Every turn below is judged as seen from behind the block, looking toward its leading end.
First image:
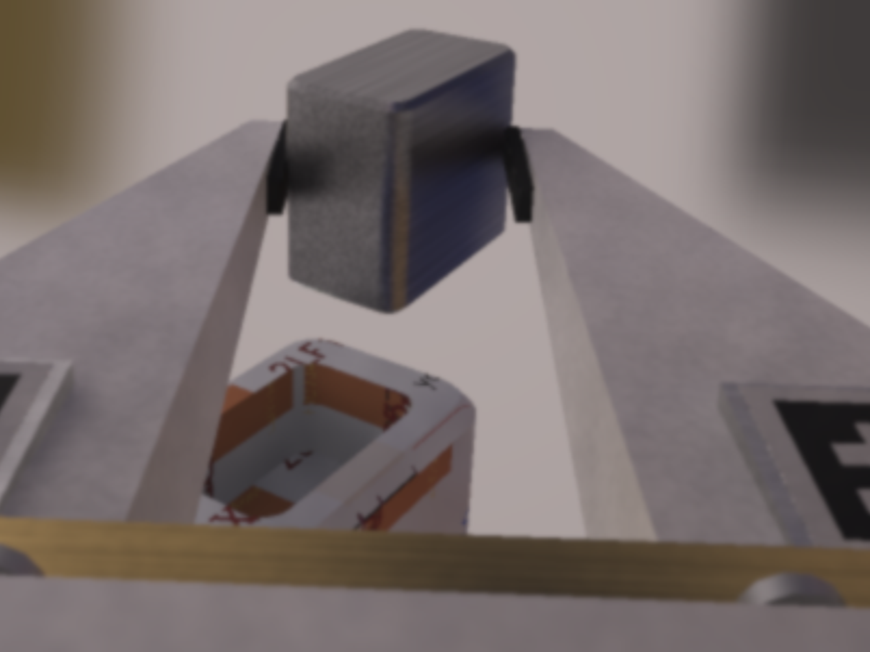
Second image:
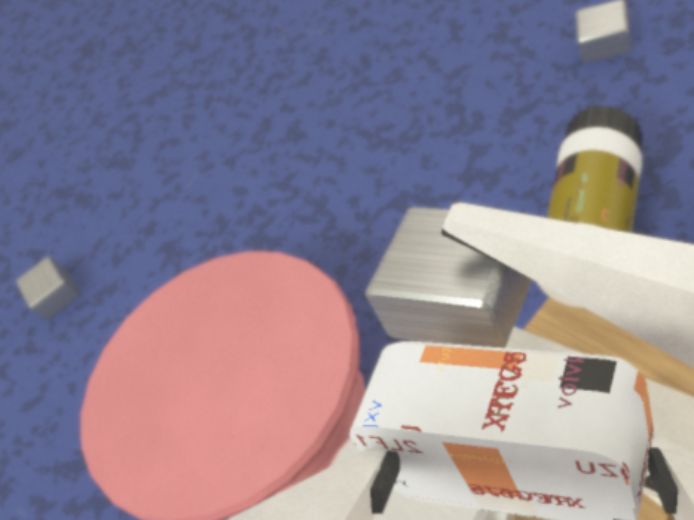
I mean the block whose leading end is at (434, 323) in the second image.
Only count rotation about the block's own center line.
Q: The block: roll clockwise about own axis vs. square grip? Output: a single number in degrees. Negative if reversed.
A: 31
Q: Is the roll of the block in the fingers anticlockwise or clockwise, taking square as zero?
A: Clockwise
